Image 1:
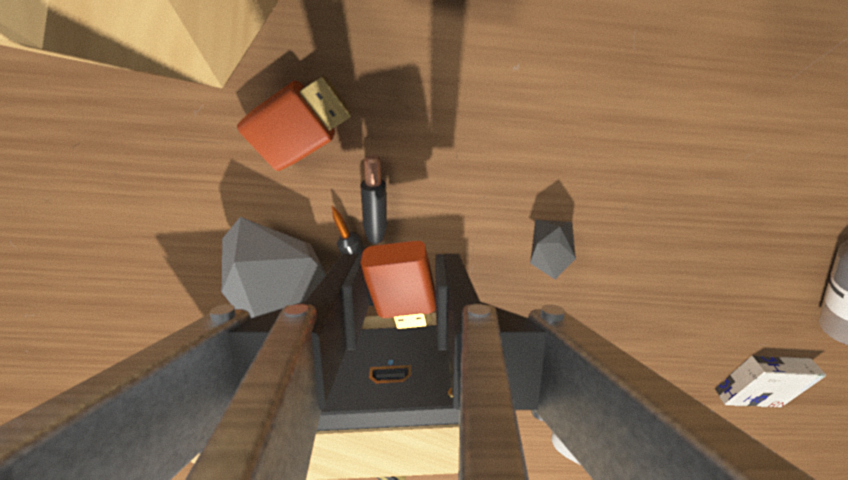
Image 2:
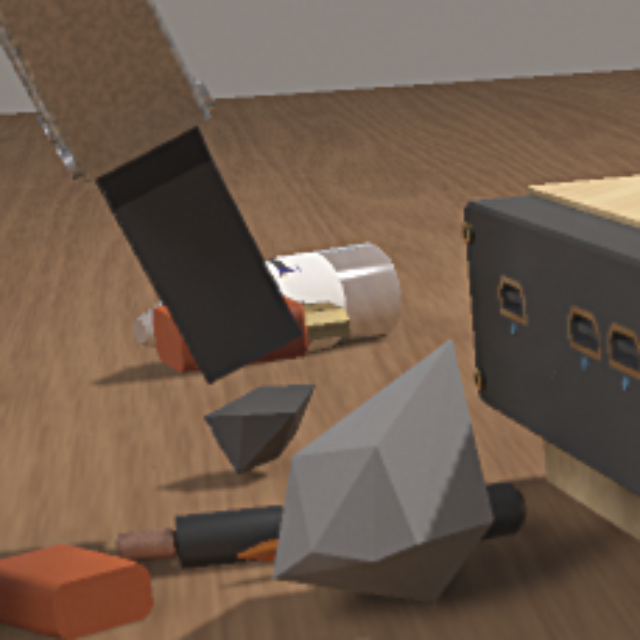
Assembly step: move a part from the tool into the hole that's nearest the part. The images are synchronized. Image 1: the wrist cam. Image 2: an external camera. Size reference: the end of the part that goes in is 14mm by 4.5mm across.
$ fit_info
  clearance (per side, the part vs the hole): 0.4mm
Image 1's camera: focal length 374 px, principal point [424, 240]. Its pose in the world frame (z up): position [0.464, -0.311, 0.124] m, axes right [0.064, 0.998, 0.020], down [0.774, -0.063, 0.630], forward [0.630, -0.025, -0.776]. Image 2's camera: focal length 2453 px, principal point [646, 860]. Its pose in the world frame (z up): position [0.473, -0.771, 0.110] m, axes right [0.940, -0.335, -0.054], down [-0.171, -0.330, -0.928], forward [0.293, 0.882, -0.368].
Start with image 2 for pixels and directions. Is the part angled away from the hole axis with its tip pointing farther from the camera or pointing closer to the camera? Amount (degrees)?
5.1° farther
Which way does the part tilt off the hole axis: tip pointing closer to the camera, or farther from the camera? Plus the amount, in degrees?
5.1° farther
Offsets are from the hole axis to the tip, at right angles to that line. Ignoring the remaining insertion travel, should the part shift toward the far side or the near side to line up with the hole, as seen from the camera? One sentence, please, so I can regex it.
It should shift toward the near side.
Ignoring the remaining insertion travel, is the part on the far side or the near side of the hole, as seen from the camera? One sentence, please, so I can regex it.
It is on the far side.
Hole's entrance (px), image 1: [390, 374]
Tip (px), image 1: [412, 322]
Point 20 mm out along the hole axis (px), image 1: [383, 344]
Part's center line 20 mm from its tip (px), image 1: [401, 282]
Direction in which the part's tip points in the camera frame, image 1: [0.16, 0.77, 0.62]
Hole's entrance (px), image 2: [512, 299]
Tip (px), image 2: [338, 316]
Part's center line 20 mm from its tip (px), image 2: [233, 330]
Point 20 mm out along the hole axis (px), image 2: [406, 310]
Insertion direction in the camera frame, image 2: [0.94, -0.17, 0.29]
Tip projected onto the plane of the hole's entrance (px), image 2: [495, 299]
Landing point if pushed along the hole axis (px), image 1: [418, 369]
